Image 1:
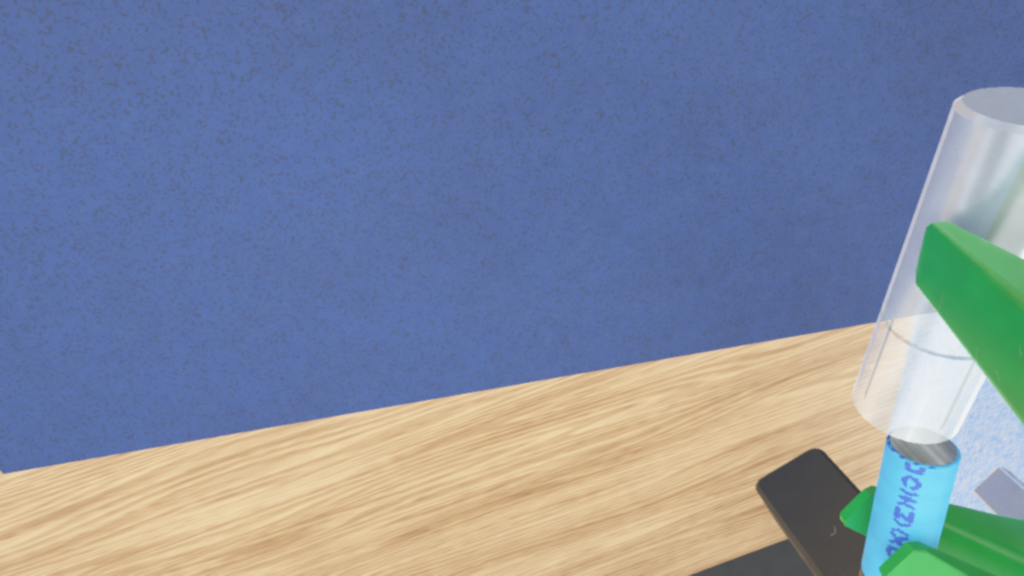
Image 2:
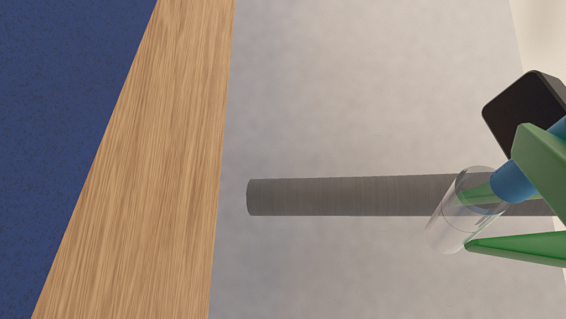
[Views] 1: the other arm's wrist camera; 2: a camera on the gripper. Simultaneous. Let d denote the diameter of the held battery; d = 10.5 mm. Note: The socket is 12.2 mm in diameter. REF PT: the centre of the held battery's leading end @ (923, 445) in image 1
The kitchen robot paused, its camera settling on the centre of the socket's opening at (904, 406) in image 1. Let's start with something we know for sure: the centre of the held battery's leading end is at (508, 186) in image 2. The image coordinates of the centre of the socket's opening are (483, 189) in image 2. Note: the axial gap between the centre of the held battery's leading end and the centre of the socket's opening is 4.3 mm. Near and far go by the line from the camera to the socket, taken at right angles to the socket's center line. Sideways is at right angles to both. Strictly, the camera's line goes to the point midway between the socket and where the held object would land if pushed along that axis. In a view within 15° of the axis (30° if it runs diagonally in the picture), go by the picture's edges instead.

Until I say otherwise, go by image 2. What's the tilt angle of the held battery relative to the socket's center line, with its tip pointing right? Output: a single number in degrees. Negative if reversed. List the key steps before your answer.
Tip at (508, 186)
10 mm back along its center line: (530, 171)
If it were straight, that would be at (523, 171)
The difference has a component of 7.2 px right
At about 4.24 px/mm, that's 7.2 / 4.24 = 1.7 mm
Its tail end leans asin(1.7 / 10) = 10° that way, so its tip points left
Final answer: -10
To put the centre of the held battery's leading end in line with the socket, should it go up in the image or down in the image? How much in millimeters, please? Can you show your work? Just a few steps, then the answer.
Tip at (508, 186), socket at (483, 189)
Gap along the axis ≈ 4.3 mm
Pushed straight in, it lands at (502, 191)
Its miss has a component of 3.7 px down in the image
Scale that way ≈ 3.3 px/mm
Offset = 3.7 / 3.3 = 1.1 mm
Final answer: 1.1 mm up
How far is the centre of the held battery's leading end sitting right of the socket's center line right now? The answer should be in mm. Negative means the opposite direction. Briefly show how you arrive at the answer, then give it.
Tip at (508, 186), socket at (483, 189)
Gap along the axis ≈ 4.3 mm
Pushed straight in, it lands at (502, 191)
Its miss has a component of 17.9 px right
Scale that way ≈ 3.66 px/mm
Offset = 17.9 / 3.66 = 4.9 mm
Final answer: +4.9
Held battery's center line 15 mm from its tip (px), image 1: (907, 513)
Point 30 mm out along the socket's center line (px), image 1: (858, 515)
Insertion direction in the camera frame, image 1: [-0.06, -0.82, -0.58]
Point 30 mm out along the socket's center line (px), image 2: (528, 137)
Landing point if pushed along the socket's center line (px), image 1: (931, 427)
